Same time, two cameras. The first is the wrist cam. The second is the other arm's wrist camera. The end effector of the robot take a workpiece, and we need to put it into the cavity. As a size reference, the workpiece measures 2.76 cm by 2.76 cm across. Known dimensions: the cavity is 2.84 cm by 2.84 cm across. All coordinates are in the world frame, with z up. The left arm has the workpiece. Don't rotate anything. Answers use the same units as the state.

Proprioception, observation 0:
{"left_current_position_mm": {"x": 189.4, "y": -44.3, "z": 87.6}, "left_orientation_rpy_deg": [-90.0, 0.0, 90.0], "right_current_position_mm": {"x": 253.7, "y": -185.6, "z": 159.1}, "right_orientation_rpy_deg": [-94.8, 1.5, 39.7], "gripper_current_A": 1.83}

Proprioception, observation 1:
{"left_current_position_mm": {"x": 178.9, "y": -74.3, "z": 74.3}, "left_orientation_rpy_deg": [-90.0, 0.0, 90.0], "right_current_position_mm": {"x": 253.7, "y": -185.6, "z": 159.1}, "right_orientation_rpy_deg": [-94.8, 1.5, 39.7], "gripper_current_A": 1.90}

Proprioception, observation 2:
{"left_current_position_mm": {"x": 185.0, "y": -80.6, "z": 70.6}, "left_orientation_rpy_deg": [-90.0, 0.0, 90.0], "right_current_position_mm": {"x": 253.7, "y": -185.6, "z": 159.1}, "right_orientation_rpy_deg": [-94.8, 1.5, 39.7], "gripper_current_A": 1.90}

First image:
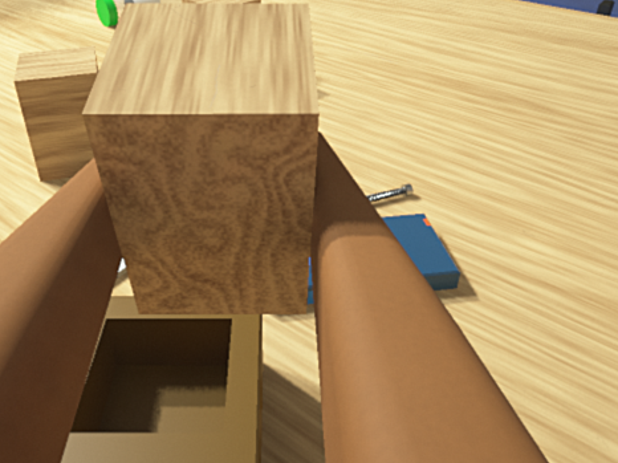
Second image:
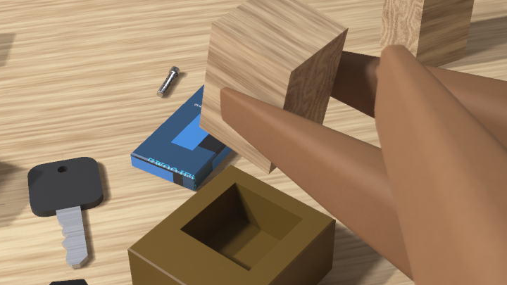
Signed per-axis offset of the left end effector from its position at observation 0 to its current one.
{"x": -4.4, "y": -36.3, "z": -17.0}
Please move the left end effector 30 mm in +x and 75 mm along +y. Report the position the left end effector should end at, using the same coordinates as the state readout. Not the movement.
{"x": 215.0, "y": -5.6, "z": 70.6}
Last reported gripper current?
1.90 A
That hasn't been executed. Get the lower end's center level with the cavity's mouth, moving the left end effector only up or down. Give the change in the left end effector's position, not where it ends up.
{"x": 0.0, "y": 0.0, "z": -28.6}
